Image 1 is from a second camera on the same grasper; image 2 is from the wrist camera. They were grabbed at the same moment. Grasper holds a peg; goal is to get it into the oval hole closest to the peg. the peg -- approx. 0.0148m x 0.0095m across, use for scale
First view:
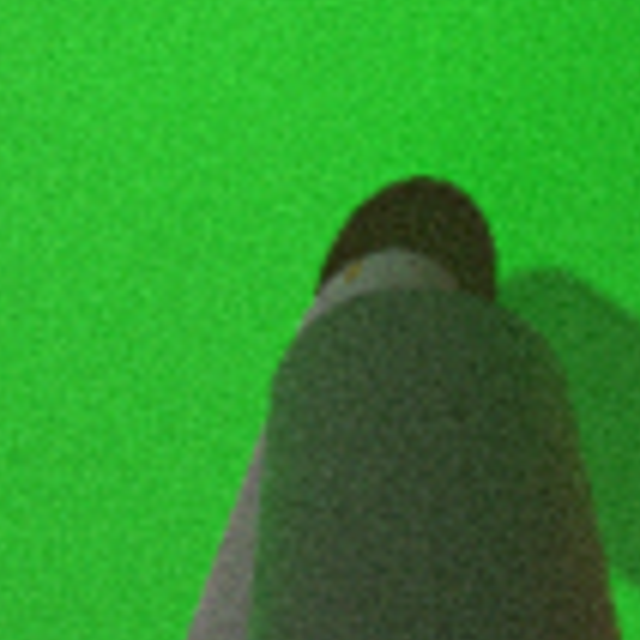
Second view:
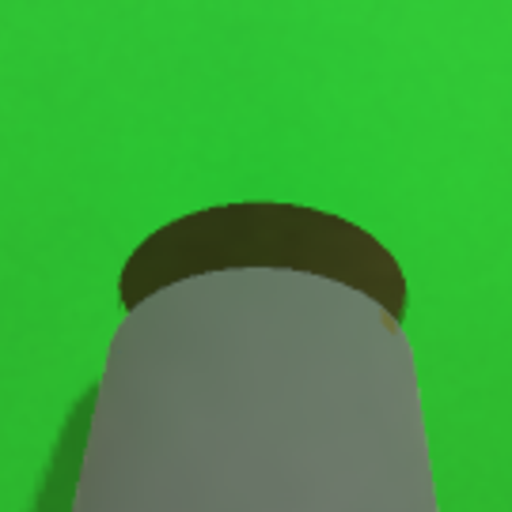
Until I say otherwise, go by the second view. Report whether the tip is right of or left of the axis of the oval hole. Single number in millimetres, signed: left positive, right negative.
0.0
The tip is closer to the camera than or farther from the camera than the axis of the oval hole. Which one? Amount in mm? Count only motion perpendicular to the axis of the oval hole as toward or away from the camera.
closer, 0.3 mm
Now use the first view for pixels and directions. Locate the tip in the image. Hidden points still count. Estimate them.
(378, 377)
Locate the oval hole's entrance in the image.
(404, 299)
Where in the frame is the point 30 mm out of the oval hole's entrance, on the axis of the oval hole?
(333, 573)
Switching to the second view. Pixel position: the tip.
(260, 364)
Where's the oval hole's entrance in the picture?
(262, 296)
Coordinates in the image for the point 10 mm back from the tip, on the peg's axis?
(257, 454)
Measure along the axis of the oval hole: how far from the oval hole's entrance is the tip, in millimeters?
10.4 mm
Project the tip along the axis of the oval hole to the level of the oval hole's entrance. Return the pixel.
(262, 290)
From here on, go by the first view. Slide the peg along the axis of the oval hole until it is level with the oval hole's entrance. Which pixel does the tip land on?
(399, 298)
